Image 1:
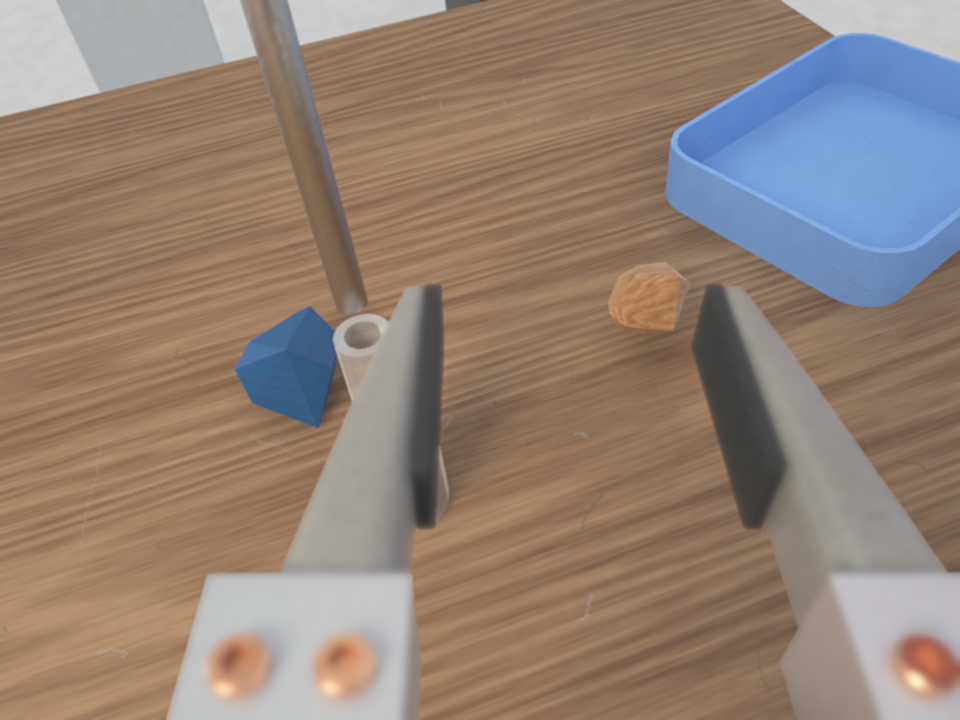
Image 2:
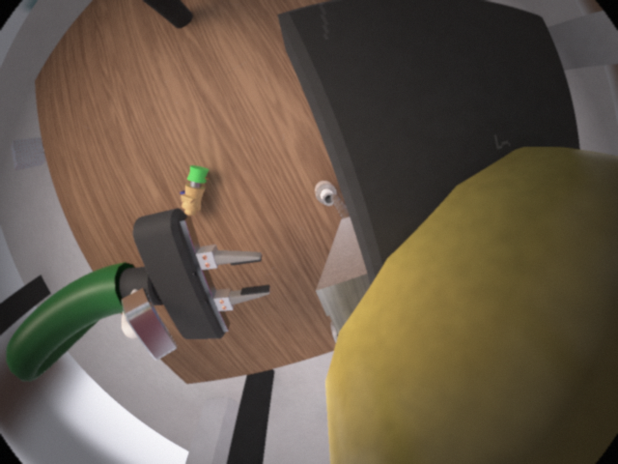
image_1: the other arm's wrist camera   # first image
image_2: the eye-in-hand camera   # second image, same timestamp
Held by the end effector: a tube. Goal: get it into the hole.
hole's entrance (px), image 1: [362, 334]
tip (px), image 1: [351, 302]
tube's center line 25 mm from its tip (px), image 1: [329, 227]
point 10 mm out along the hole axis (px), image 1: [355, 307]
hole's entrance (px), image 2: [328, 199]
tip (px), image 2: [334, 197]
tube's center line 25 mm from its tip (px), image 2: [337, 201]
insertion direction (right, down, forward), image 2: [0.00, -0.32, 0.95]
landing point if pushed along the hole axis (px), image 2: [333, 196]
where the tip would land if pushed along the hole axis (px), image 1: [356, 319]
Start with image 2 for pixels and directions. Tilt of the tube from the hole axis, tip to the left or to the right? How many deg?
left, 0.2°
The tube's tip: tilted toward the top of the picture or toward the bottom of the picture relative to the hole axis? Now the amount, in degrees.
down, 0.5°
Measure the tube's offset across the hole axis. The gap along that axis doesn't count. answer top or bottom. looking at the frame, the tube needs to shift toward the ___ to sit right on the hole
bottom
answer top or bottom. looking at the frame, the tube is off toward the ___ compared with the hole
top
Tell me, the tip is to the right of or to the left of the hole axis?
right
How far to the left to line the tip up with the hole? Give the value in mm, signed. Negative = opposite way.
5.8
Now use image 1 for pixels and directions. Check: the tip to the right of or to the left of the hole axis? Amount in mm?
left, 0.5 mm
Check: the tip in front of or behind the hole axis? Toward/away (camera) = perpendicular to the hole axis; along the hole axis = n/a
behind
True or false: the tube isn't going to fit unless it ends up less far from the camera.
True
